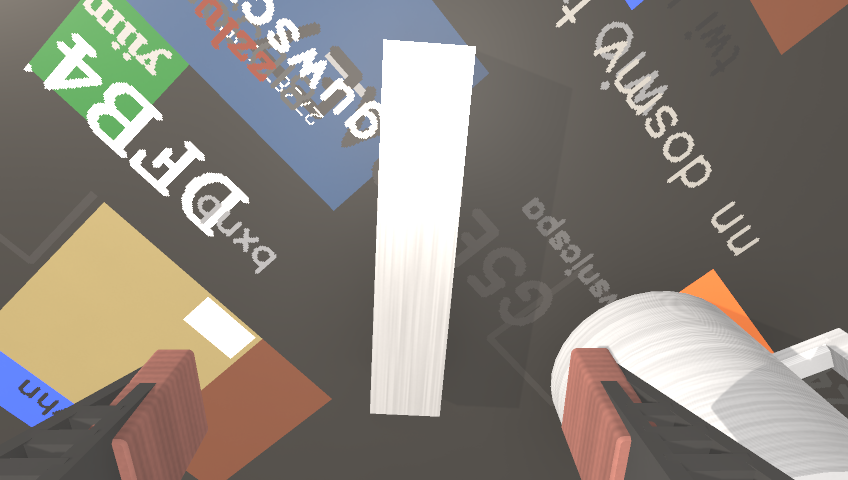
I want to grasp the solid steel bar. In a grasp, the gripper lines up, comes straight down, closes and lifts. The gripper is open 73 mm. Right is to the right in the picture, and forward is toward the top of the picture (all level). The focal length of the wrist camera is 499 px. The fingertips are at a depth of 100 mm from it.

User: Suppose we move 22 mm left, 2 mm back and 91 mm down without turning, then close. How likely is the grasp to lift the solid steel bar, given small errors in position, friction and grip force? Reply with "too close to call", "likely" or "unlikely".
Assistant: unlikely
